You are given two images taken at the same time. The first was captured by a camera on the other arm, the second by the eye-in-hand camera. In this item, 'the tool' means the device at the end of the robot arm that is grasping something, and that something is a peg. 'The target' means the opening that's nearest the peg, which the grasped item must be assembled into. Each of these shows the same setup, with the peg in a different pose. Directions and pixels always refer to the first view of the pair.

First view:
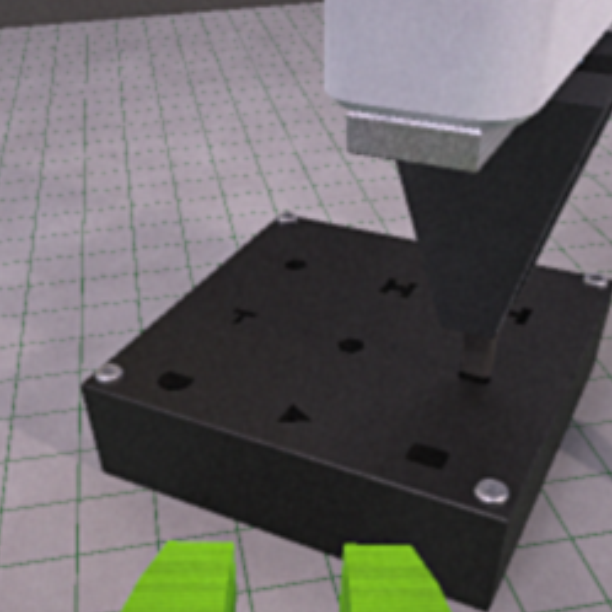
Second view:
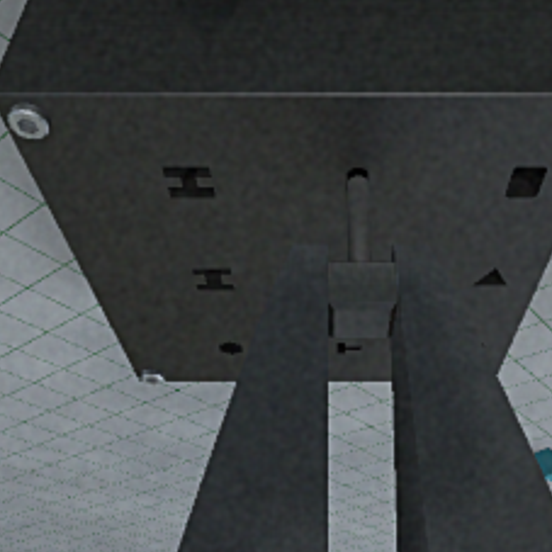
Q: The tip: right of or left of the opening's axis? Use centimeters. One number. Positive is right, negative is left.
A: 0.0
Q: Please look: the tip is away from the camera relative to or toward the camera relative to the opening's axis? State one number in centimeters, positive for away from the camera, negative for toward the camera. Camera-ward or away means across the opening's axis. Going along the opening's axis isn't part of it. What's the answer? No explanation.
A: 0.0
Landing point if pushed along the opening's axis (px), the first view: [474, 377]
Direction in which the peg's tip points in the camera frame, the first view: [0.03, 0.73, 0.68]

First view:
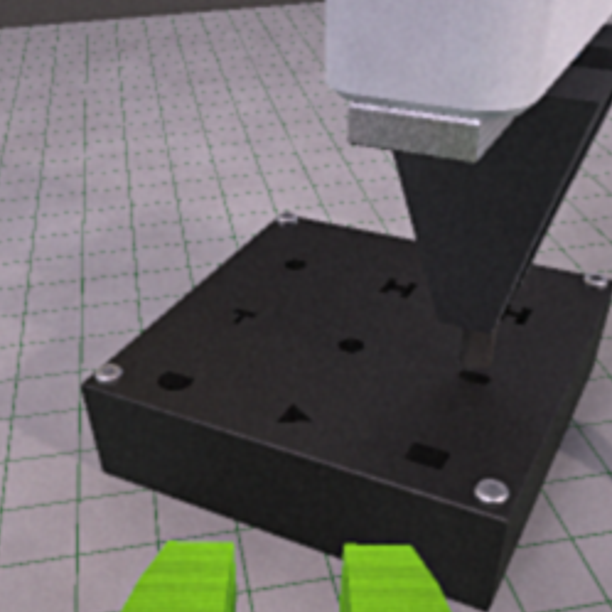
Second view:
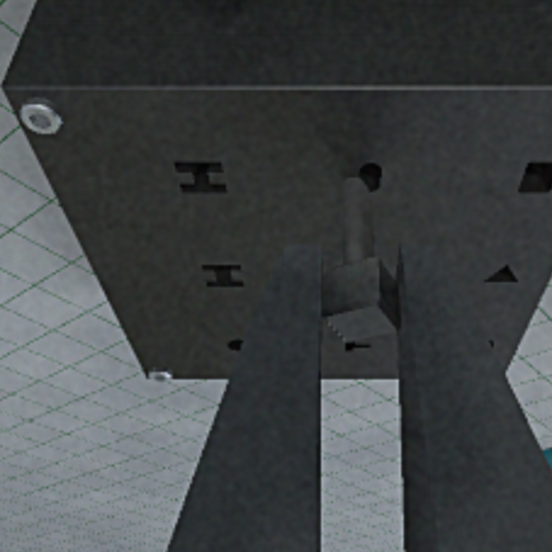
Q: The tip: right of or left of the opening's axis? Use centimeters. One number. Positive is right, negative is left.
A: 0.0
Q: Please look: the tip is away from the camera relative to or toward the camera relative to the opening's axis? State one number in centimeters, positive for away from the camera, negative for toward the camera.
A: 0.3
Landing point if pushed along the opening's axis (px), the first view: [473, 371]
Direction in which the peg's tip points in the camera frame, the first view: [0.03, 0.73, 0.68]
